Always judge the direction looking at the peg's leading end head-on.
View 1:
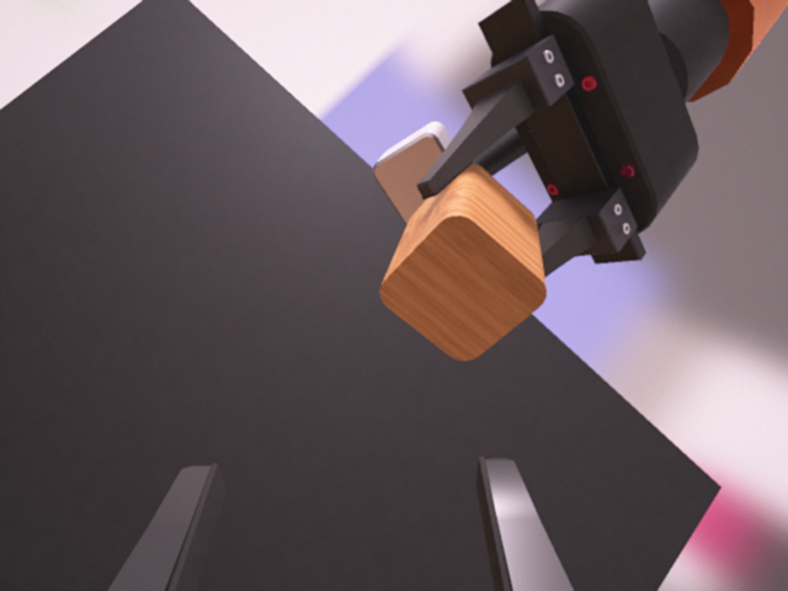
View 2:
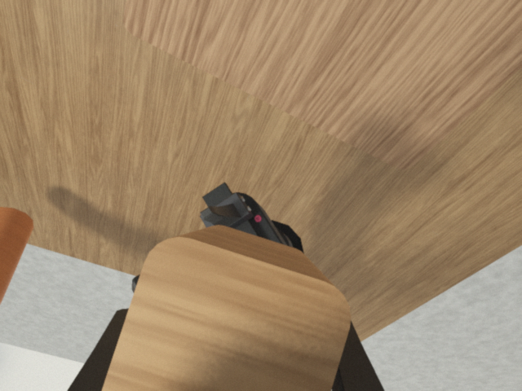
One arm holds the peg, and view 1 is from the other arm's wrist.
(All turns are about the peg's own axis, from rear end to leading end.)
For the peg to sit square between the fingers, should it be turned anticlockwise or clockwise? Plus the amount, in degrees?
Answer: Clockwise, 19°

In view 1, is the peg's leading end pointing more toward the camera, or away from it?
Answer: Toward

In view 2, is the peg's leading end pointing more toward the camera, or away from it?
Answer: Away

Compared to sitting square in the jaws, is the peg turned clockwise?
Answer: No
